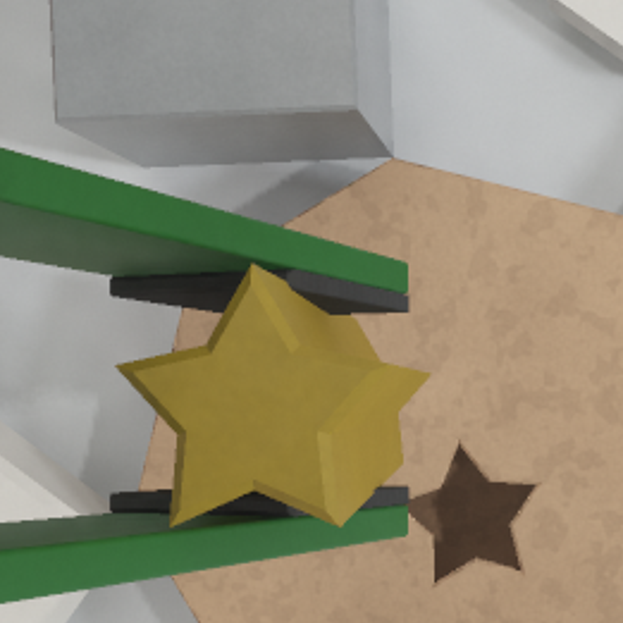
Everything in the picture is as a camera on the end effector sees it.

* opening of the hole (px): (468, 517)
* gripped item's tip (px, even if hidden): (356, 398)
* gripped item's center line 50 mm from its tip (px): (306, 404)
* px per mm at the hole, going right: 6.9
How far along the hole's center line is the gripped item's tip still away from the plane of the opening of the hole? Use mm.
Unclear when looking along the axis: about 12 to 34 mm. A side view would help.
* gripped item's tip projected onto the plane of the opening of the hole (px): (385, 395)
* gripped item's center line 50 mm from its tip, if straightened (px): (277, 407)
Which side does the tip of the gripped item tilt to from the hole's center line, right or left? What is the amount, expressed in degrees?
left, 3°
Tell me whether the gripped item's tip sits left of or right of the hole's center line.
left
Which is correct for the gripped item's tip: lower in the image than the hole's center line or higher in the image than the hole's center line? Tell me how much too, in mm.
higher, 18 mm
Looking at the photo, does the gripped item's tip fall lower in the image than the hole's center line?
no
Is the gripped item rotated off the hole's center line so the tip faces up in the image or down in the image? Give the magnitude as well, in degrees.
0°
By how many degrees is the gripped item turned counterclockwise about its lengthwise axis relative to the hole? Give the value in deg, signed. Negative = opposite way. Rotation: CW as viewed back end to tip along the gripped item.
-8
